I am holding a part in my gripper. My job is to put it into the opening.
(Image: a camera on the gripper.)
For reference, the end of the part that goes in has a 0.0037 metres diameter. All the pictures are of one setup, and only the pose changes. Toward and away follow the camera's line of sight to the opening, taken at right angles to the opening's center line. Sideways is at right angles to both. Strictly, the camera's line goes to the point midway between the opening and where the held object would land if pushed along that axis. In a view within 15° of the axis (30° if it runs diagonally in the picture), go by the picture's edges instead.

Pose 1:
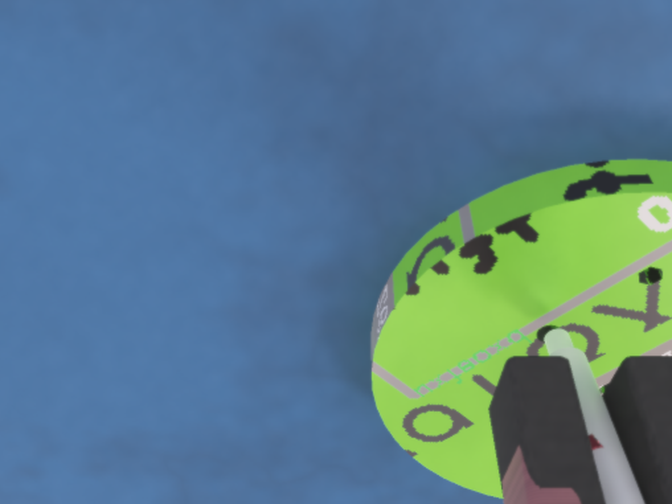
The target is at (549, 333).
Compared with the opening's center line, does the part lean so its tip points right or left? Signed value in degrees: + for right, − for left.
-3
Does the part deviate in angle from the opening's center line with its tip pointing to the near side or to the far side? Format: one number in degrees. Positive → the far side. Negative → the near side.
1

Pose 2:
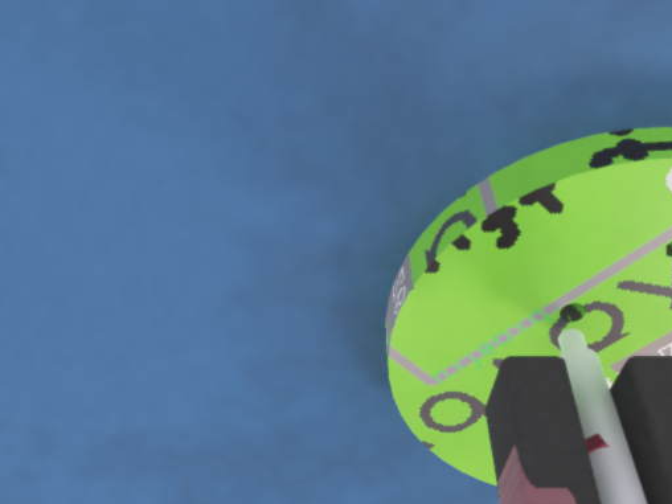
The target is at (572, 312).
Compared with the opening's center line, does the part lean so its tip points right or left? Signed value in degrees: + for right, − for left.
2
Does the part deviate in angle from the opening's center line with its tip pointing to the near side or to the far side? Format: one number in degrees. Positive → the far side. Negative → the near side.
1

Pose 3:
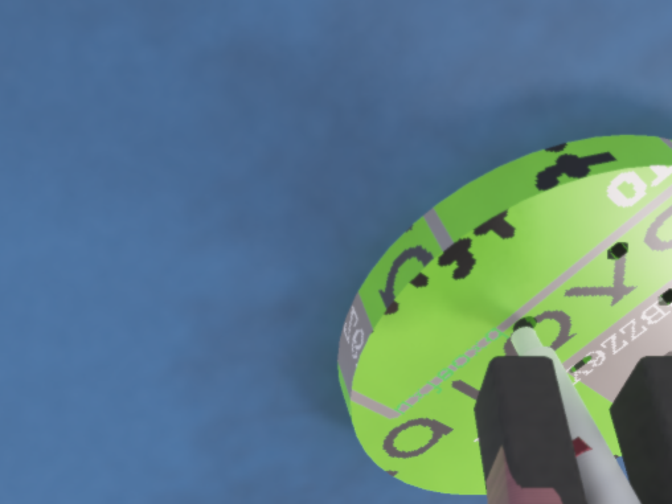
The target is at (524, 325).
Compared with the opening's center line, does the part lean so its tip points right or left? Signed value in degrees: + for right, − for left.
3

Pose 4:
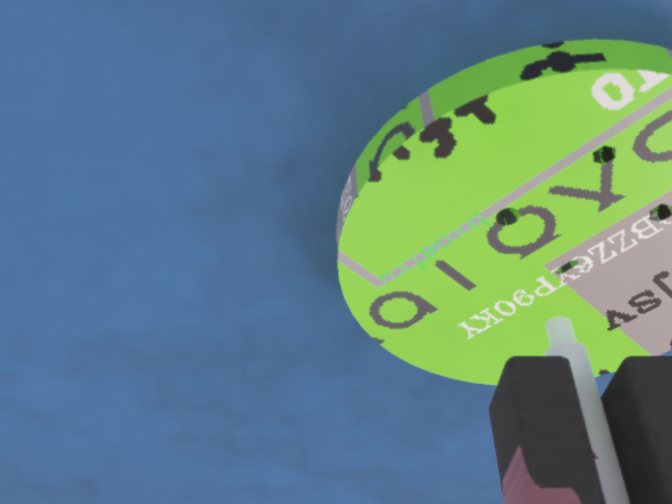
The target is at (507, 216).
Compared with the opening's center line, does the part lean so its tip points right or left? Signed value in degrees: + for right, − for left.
2
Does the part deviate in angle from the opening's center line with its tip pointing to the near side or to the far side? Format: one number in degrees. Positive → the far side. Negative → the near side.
-6

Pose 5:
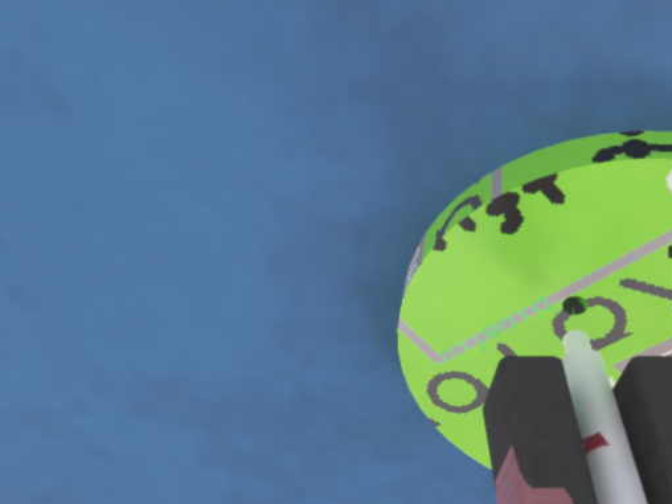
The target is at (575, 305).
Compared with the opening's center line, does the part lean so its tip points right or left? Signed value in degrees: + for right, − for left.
-6
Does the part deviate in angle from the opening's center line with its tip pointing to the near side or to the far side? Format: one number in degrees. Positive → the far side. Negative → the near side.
-2

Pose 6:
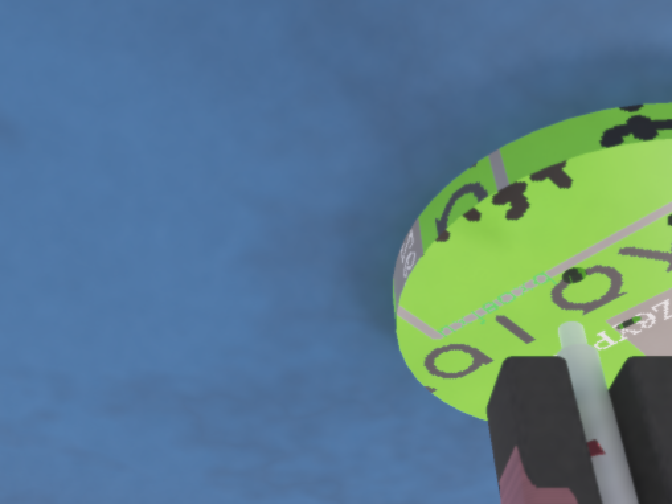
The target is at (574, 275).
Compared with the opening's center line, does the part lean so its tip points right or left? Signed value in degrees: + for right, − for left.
3

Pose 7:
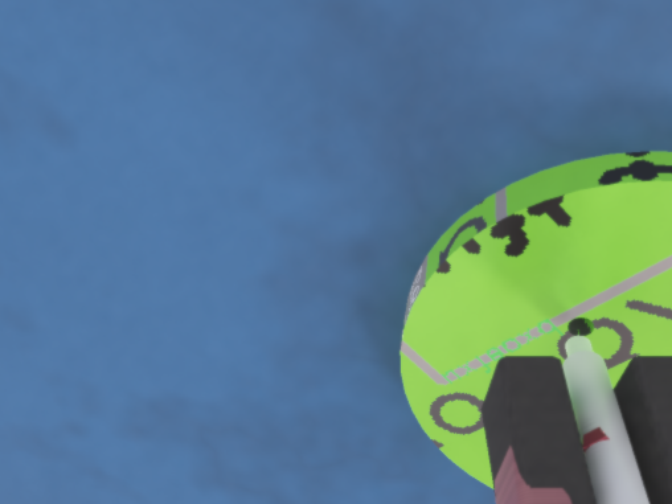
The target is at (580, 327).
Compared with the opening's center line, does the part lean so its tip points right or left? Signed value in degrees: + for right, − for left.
-5
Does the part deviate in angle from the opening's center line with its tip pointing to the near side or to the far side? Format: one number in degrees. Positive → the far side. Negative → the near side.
4

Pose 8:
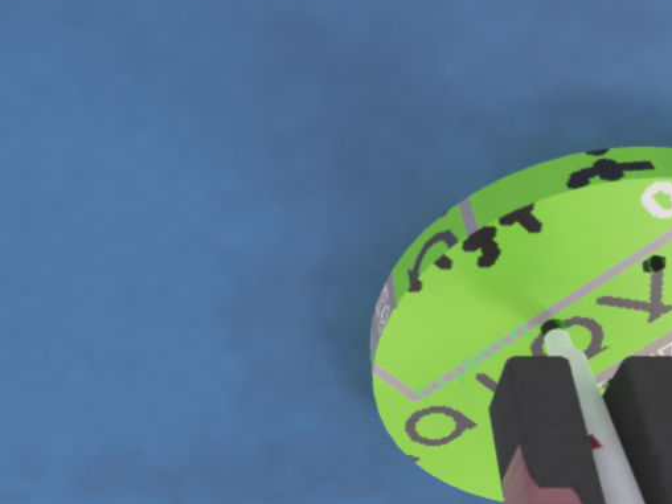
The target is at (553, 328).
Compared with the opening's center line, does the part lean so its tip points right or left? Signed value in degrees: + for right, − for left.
0
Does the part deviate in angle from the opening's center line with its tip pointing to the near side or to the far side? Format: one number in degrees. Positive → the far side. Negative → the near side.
0
